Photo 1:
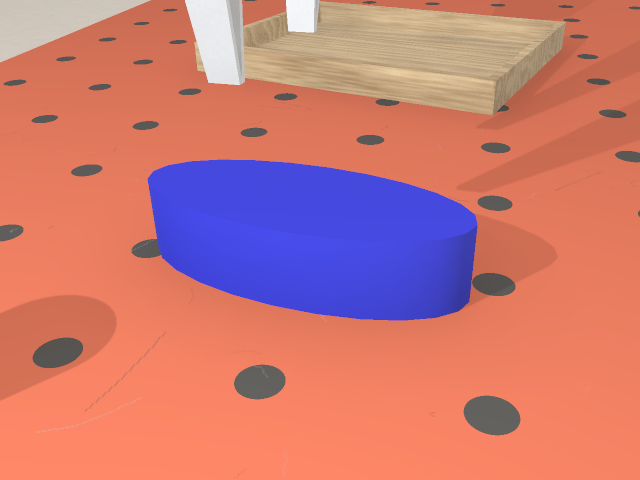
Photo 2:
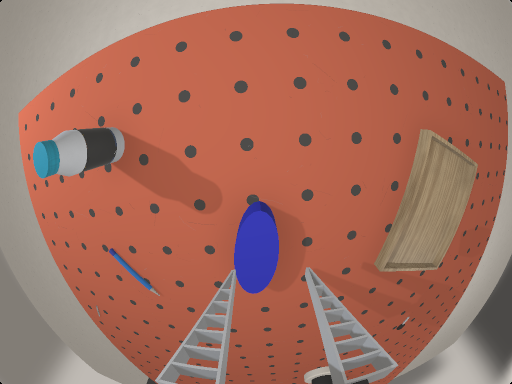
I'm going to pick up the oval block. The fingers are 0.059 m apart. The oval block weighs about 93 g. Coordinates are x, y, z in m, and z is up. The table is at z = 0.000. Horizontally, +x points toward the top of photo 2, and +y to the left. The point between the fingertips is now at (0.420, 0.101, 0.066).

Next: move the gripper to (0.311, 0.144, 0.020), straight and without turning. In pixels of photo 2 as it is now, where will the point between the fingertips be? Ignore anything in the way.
(233, 310)

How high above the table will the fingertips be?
0.020 m

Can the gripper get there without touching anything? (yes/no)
yes
